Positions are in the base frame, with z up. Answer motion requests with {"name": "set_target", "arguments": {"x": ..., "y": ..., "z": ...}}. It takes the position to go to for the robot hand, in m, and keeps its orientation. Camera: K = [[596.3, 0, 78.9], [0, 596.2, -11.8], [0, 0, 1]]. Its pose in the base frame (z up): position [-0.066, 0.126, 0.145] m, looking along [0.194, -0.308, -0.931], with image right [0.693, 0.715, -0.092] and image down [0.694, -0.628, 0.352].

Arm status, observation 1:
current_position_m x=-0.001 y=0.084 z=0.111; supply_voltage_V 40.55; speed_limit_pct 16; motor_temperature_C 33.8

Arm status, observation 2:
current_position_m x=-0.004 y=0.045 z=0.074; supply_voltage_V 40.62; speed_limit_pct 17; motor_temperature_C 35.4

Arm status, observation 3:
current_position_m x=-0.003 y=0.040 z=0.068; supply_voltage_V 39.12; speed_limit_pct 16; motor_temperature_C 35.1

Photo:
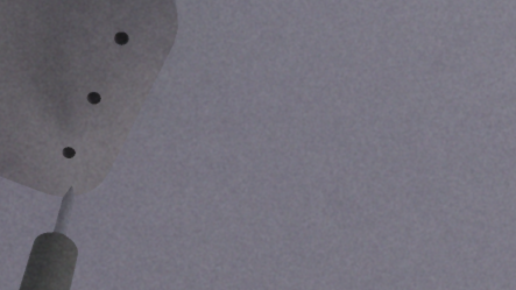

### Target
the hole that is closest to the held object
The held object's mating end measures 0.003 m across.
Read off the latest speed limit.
16%
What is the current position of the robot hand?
x=-0.003 y=0.040 z=0.068
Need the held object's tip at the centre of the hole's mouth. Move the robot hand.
{"name": "set_target", "arguments": {"x": -0.006, "y": 0.040, "z": 0.057}}
